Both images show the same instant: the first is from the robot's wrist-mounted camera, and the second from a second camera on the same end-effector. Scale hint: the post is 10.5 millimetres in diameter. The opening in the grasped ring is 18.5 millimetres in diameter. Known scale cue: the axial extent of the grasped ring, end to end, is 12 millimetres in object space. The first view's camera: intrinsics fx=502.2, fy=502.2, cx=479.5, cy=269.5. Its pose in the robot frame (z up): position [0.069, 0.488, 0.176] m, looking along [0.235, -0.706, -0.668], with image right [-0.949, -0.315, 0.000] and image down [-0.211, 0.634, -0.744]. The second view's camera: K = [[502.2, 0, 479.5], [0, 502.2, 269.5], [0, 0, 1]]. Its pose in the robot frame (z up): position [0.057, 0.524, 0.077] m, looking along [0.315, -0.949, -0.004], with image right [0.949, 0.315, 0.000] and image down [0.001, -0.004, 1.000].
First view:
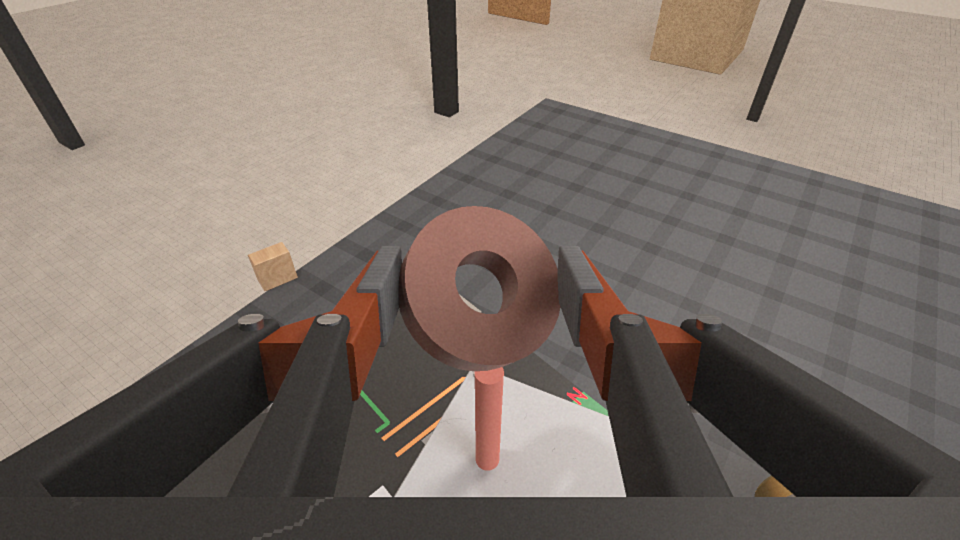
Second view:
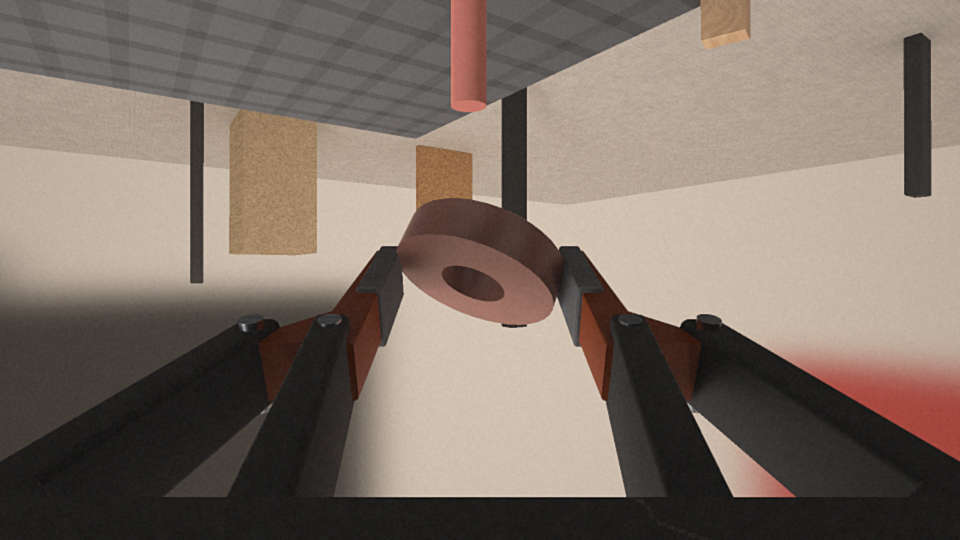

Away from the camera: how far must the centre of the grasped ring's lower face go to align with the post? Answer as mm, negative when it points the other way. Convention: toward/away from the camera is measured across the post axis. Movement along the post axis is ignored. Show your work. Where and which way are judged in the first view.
The first view: leading end at (473, 293), post at (489, 372)
The second view: leading end at (486, 249), post at (468, 106)
Let g be the gap along the axis, d the offset away from the first view's camera, and s the offset to the right in the first view
s ≈ -5.1 mm
In the first view it looks 22.8 mm out along the axis: 0.6 g + 0.8 d + 0.02 s = 22.8
In the second view it looks 39.3 mm out along the axis: 0.95 g + 0.31 d = 39.3
Solving: g = 42.4 mm, d = -3.2 mm
So: 3.2
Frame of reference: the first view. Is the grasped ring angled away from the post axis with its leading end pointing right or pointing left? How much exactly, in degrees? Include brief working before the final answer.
Leading end at (473, 293)
10 mm back along its center line: (485, 283)
If it were straight, that would be at (473, 268)
The difference has a component of 11.8 px right
At about 3.54 px/mm, that's 11.8 / 3.54 = 3.3 mm
Its tail end leans asin(3.3 / 10) = 19° that way, so its leading end points left
So: Left, 19°
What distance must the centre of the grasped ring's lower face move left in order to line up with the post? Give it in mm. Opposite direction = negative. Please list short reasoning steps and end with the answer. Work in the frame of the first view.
Leading end at (473, 293), post at (489, 372)
Gap along the axis ≈ 42.3 mm
Pushed straight on, it lands at (474, 378)
Its miss has a component of 14.4 px left
Scale that way ≈ 2.81 px/mm
Offset = 14.4 / 2.81 = 5.1 mm
So: -5.1
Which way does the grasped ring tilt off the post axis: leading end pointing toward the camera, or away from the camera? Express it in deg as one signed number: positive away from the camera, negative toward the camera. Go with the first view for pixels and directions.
28
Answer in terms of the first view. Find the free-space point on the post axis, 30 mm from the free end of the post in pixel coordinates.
(490, 314)
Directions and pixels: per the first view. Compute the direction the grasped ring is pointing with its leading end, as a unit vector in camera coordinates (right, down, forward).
[-0.33, 0.32, 0.89]
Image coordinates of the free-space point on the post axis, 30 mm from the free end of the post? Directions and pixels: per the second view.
(468, 208)
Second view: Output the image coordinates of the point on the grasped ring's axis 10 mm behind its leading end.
(474, 278)
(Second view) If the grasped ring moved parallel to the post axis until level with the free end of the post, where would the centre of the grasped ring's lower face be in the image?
(486, 103)
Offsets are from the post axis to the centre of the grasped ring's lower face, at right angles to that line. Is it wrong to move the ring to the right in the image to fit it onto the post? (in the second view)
Yes
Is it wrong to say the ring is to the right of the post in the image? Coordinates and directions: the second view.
No
